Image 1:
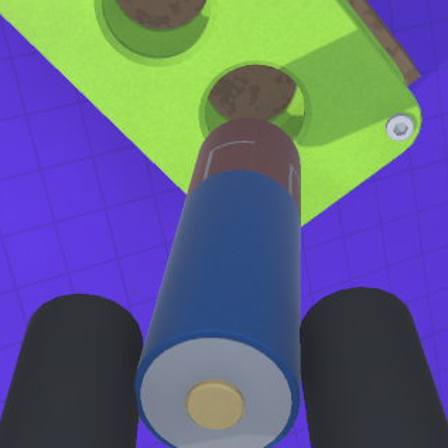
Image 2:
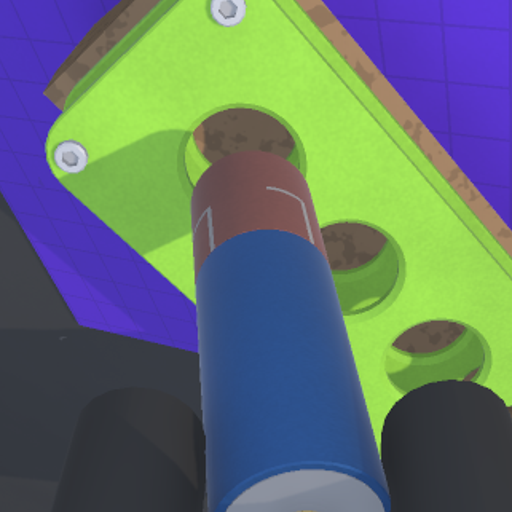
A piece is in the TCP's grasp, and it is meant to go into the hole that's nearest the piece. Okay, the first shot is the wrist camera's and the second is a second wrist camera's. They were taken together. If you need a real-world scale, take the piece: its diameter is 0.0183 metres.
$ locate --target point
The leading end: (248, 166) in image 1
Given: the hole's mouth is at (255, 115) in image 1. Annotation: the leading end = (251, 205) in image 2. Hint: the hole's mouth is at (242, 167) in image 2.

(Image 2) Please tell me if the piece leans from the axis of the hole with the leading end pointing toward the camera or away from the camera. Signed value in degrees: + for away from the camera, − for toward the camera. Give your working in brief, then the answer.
Leading end at (251, 205)
50 mm back along its center line: (286, 427)
If it were straight, that would be at (241, 407)
The difference has a component of 19.7 px away from the camera
At about 7.2 px/mm, that's 19.7 / 7.2 = 2.7 mm
Its rear end leans asin(2.7 / 50) = 3° that way, so its leading end points toward the camera
Final answer: -3
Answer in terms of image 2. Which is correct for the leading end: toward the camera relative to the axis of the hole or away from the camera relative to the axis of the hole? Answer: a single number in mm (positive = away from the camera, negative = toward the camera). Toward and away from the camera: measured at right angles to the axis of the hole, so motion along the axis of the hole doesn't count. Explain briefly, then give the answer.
Image 2: leading end at (251, 205), hole at (242, 167)
Image 1: leading end at (248, 166), hole at (255, 115)
Let g be the gap along the axis, d the offset away from image 2's camera, and s the offset to the right in image 2
s ≈ 1.9 mm
In image 2 it looks 5.5 mm out along the axis: 0.39 g + 0.92 d - 0.01 s = 5.5
In image 1 it looks 8.6 mm out along the axis: 0.4 g - 0.9 d - 0.2 s = 8.6
Solving: g = 18.4 mm, d = -1.8 mm
Final answer: -1.8
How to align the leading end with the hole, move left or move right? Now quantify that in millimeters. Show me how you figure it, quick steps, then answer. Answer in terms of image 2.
Leading end at (251, 205), hole at (242, 167)
Gap along the axis ≈ 18.4 mm
Pushed straight in, it lands at (253, 157)
Its miss has a component of 11.1 px right
Scale that way ≈ 5.97 px/mm
Offset = 11.1 / 5.97 = 1.9 mm
Final answer: 1.9 mm left
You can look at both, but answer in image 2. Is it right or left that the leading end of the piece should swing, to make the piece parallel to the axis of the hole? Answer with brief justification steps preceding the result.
Leading end at (251, 205)
50 mm back along its center line: (286, 427)
If it were straight, that would be at (241, 407)
The difference has a component of 47.4 px right
At about 9.16 px/mm, that's 47.4 / 9.16 = 5.2 mm
Its rear end leans asin(5.2 / 50) = 6° that way, so its leading end points left
Final answer: right
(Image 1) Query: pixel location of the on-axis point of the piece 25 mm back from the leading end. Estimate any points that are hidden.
(239, 232)
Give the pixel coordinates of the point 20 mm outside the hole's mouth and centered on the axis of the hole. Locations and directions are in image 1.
(260, 162)
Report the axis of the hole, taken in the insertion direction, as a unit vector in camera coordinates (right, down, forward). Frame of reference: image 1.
[-0.02, -0.57, 0.82]
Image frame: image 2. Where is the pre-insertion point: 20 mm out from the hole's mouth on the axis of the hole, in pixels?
(238, 220)
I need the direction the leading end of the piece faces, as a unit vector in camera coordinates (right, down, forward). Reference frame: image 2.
[-0.12, -0.63, 0.77]
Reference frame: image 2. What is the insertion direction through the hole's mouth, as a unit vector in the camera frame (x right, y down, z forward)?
[-0.02, -0.58, 0.81]
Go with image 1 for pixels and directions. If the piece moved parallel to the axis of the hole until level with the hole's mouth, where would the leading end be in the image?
(244, 124)
